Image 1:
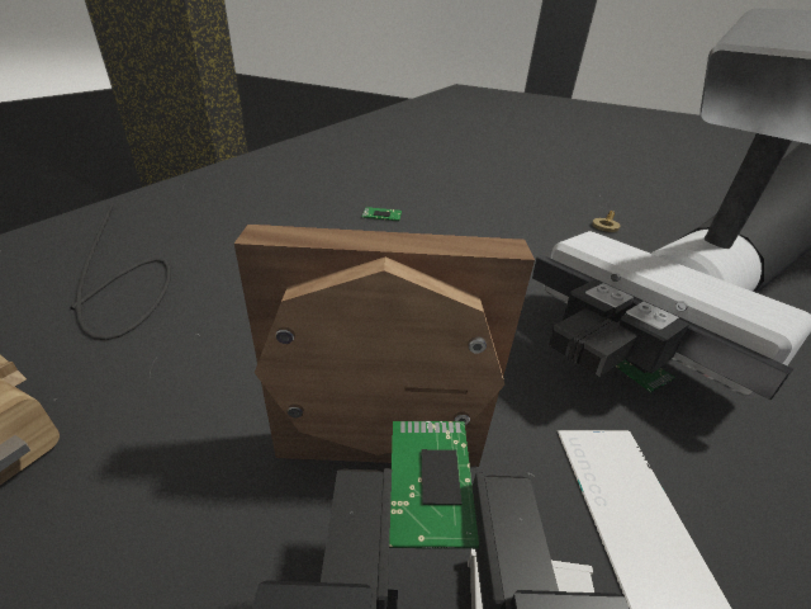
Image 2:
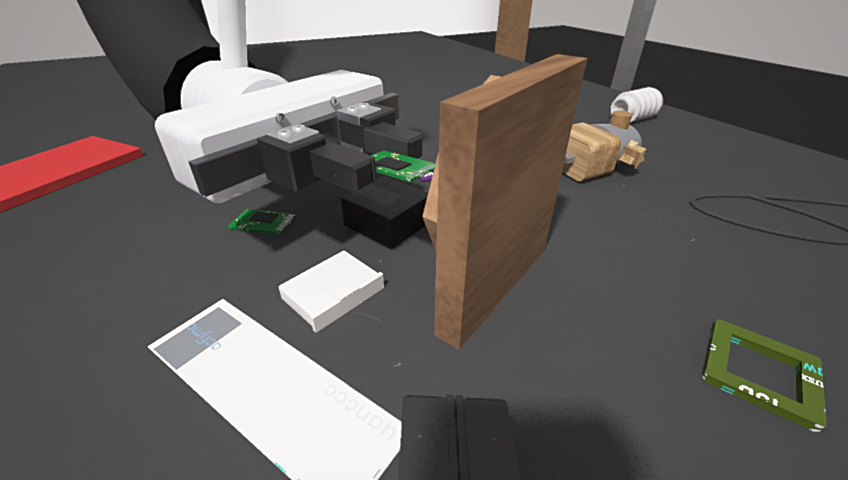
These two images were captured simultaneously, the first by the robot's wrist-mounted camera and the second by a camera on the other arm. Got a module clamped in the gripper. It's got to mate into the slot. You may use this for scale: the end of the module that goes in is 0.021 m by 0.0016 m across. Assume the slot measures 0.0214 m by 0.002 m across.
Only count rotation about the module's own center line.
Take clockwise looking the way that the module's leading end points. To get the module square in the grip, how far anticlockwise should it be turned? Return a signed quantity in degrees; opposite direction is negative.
-4

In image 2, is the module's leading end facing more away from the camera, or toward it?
toward

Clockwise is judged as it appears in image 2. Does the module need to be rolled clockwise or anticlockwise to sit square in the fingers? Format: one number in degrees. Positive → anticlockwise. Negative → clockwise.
4

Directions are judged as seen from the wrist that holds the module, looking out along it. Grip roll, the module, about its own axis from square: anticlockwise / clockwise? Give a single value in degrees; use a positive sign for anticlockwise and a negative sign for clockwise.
4
